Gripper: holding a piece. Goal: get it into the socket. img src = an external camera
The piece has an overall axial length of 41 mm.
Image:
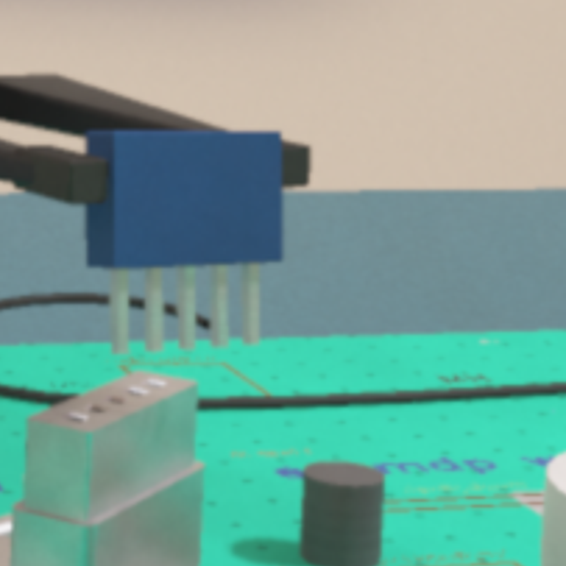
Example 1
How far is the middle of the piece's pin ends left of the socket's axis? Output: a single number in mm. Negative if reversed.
-13.3

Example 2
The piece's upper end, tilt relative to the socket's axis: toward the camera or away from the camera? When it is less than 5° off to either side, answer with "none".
away

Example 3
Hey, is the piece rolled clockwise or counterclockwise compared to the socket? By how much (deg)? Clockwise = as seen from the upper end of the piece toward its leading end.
clockwise, 24.8°

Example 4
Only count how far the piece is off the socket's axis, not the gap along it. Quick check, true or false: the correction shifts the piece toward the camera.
False

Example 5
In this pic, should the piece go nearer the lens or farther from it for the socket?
Farther

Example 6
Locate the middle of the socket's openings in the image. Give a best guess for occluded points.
(115, 399)

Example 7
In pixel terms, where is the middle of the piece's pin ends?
(186, 348)

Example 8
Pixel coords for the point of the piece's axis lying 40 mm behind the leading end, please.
(185, 138)

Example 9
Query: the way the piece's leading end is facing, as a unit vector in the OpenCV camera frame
[0.00, 1.00, -0.07]

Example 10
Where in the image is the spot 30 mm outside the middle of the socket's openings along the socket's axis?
(121, 248)

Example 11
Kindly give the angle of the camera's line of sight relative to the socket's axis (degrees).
74.8°

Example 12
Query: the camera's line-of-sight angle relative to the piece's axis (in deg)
84.0°

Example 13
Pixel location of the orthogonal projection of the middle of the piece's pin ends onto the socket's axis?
(118, 335)

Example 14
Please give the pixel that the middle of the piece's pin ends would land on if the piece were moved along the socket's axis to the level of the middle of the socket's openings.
(183, 414)

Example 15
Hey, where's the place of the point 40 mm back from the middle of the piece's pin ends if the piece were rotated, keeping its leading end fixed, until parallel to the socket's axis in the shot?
(196, 140)

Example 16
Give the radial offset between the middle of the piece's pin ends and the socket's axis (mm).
15.4 mm
